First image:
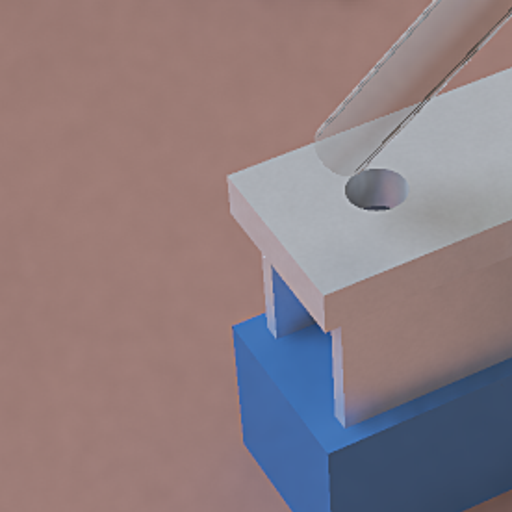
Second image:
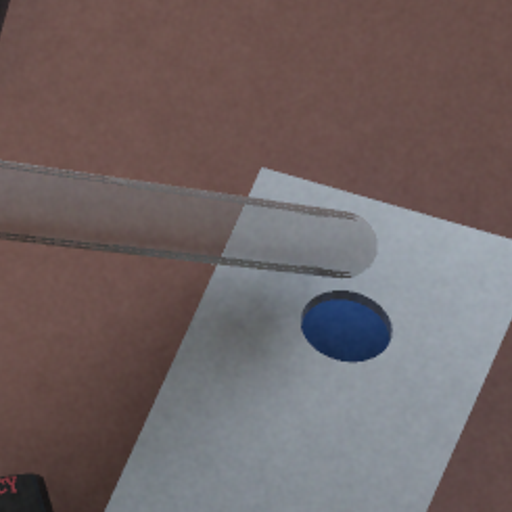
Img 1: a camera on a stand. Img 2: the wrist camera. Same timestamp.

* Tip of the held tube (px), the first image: (341, 149)
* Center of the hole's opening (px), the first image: (376, 189)
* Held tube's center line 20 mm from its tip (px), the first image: (415, 69)
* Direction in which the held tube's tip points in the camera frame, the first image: [-0.46, 0.34, 0.82]
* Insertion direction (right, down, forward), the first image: [0.04, 0.64, 0.77]
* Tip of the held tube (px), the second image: (339, 244)
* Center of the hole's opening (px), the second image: (345, 325)
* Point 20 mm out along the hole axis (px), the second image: (349, 298)
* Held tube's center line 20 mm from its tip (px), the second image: (220, 228)
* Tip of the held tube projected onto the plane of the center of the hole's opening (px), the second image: (337, 265)
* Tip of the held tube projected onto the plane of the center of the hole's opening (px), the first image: (343, 219)
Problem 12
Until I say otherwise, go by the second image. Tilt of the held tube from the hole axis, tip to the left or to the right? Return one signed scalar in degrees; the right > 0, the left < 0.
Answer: 33
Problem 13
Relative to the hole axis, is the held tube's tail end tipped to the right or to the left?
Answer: Left
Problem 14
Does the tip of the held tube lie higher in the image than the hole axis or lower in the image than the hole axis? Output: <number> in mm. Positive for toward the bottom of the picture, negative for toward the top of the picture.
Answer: -7.7
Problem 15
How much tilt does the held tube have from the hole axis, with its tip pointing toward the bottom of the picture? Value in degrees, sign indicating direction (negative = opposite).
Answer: 0
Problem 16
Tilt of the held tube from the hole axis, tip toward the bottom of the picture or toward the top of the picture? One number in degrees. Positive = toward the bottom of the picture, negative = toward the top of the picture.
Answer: 0
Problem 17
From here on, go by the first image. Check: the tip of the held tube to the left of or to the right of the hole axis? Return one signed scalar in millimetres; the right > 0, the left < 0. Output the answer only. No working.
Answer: -4.8
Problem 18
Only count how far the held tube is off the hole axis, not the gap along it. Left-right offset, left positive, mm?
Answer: 4.8 mm
